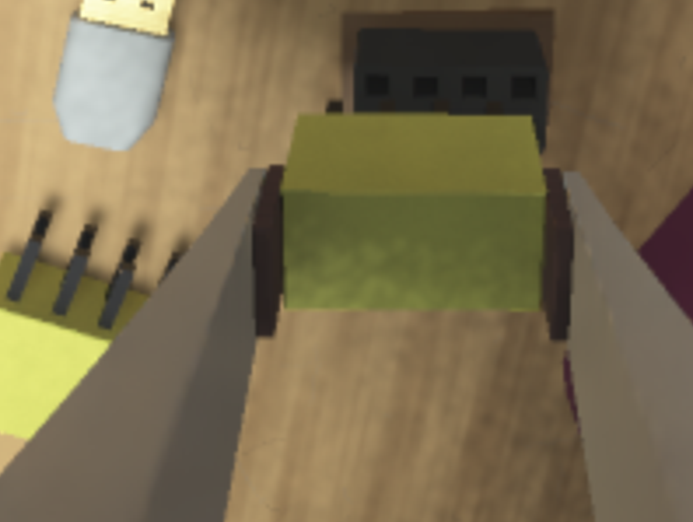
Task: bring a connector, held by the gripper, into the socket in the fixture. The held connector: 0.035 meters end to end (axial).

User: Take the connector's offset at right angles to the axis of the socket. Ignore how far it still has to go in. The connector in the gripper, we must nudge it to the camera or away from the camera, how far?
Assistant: Away from the camera, 2 mm.

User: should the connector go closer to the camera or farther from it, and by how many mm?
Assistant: farther from the camera, 2 mm

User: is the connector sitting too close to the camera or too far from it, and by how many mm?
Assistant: too close to the camera, 2 mm

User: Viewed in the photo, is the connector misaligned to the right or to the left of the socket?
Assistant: Left

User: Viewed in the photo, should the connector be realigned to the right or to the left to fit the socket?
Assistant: Right

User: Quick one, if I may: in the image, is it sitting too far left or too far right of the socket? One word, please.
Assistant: left
